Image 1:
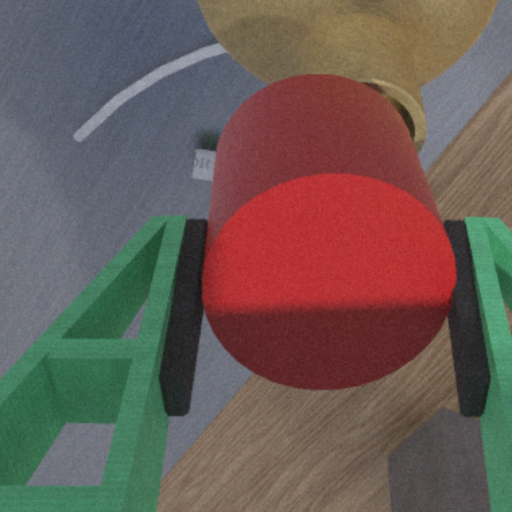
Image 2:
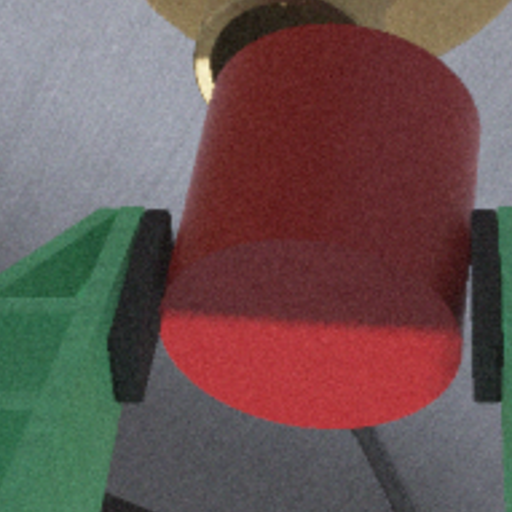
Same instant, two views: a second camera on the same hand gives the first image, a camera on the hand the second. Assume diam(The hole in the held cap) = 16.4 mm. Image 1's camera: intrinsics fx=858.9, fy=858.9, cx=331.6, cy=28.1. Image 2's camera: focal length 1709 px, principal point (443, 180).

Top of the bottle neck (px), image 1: (360, 134)
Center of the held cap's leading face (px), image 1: (315, 164)
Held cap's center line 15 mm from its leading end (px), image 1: (324, 243)
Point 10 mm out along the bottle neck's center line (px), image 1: (365, 195)
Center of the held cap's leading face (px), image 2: (345, 123)
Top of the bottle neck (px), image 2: (286, 70)
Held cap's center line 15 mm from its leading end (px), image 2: (321, 269)
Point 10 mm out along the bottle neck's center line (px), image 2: (274, 137)
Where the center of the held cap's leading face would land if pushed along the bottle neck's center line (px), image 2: (350, 81)
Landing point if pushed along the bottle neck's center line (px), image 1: (315, 127)
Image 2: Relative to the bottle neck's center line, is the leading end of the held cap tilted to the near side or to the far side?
Near side
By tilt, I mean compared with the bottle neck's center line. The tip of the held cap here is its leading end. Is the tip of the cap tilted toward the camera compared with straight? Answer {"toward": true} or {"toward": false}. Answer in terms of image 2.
{"toward": true}
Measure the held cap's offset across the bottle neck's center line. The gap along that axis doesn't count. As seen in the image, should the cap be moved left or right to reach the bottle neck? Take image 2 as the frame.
Left
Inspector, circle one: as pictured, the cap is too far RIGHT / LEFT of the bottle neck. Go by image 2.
Right
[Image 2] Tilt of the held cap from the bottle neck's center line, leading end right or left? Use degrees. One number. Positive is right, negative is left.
1.1
